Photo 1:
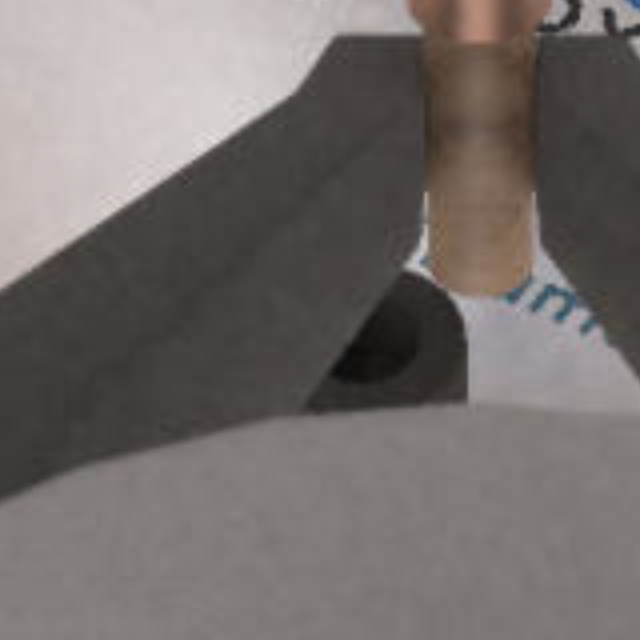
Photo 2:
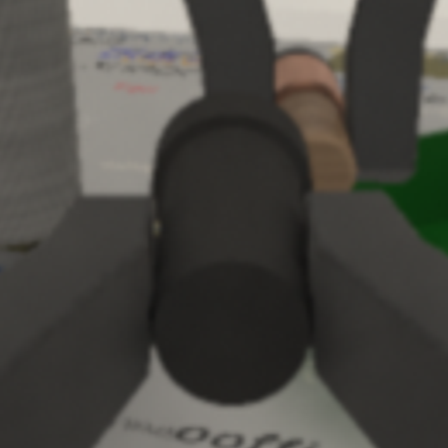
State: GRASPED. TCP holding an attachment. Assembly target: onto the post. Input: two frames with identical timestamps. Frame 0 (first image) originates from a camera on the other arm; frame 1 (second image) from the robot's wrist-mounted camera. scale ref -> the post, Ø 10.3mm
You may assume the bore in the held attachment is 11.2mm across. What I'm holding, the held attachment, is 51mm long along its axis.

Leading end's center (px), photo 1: (364, 337)
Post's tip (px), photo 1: (480, 267)
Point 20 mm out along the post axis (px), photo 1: (481, 415)
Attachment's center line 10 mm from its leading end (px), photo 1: (368, 404)
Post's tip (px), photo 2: (317, 172)
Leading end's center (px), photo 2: (231, 164)
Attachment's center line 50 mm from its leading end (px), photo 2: (231, 328)
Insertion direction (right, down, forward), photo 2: [0.01, -0.15, 0.99]
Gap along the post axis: 6.6 mm
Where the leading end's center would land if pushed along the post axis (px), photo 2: (231, 152)
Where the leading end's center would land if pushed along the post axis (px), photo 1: (362, 286)
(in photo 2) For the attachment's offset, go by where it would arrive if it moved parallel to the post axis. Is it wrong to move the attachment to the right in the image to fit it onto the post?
No
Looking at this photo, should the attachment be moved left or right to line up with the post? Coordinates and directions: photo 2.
It should be moved right.
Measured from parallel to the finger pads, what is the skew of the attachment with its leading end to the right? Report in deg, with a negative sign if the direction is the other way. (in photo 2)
0
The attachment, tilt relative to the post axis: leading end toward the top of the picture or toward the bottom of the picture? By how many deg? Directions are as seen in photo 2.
Up, 5°
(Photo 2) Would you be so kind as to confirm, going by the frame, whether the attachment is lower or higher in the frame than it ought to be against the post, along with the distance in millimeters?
Higher, 2.6 mm
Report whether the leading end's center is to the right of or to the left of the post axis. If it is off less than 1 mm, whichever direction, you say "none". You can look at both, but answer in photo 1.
Left
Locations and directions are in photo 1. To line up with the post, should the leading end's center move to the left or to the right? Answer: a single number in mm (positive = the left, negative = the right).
-11.5
